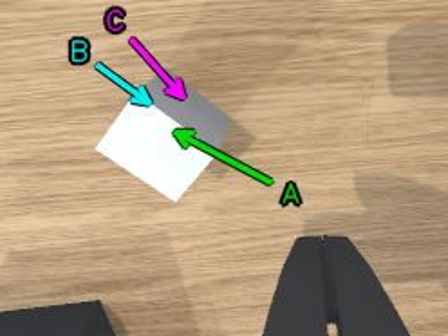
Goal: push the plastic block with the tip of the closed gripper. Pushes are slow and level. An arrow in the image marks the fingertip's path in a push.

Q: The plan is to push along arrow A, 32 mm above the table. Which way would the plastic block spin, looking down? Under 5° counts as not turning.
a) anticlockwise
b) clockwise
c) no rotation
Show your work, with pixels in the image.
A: The push goes from [270, 182] to [176, 132].
In the image, it goes mostly left.
The center of mass is at [170, 131]. Projected to the push's height, it's at [165, 138].
The push's line passes above the center of mass.
Pushing left, above the center of mass, turns it counterclockwise.
Answer: a
